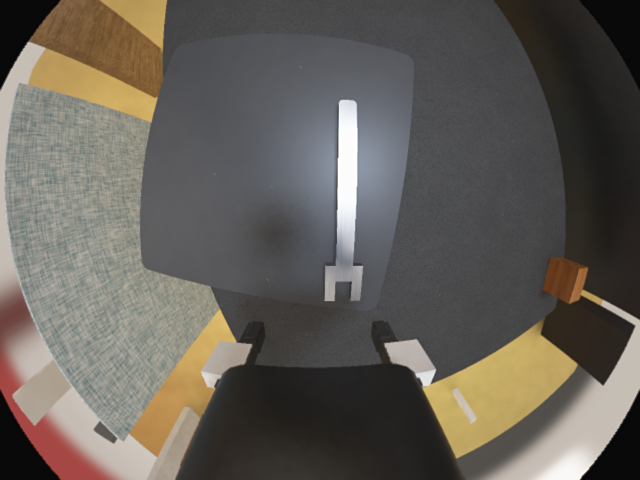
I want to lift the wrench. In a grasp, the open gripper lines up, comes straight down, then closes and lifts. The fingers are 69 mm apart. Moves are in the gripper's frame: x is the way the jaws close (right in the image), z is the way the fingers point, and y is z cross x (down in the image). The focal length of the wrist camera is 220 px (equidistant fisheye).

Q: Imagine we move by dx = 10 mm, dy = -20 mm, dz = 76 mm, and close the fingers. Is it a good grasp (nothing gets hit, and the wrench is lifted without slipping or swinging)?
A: Yes.
